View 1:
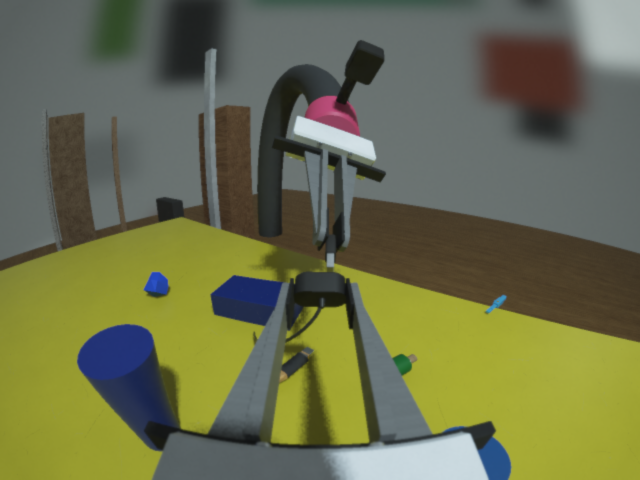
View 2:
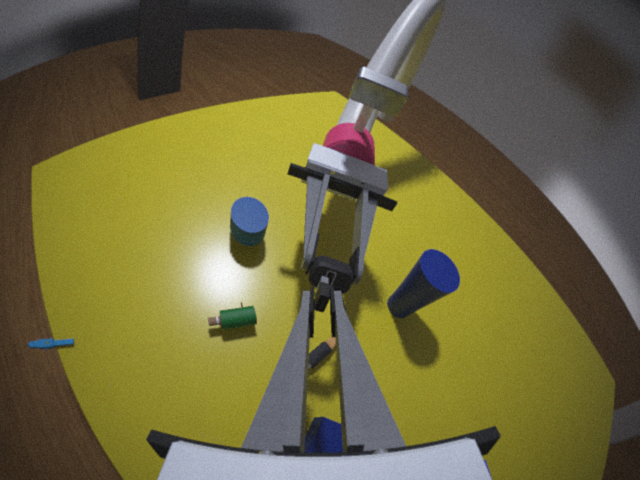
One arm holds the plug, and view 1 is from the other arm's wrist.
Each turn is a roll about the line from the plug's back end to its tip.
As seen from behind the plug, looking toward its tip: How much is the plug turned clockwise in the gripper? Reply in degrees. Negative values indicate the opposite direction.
20

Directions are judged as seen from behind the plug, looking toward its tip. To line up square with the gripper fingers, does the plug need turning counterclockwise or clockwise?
counterclockwise

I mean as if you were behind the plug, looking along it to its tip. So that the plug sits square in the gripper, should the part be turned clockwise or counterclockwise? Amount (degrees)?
20° counterclockwise

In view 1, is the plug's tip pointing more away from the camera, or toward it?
toward
